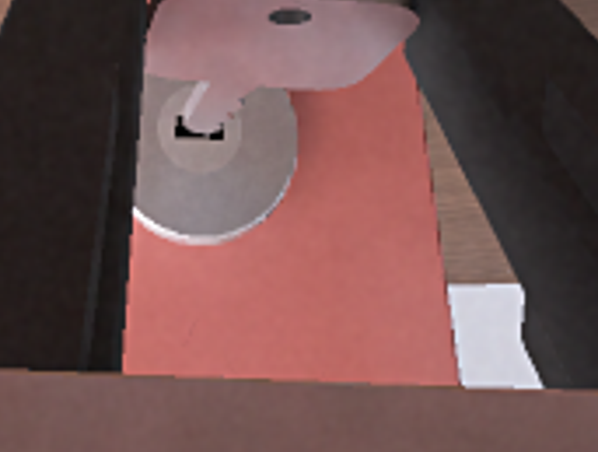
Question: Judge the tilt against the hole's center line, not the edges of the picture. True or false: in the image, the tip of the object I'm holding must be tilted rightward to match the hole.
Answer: True
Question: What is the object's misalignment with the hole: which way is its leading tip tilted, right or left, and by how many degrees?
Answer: Left, 9 degrees
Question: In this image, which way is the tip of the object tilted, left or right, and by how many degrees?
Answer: Left, 9 degrees
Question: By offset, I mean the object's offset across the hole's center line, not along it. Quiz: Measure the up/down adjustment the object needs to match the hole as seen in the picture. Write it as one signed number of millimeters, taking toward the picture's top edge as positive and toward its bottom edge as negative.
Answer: +2.5 mm
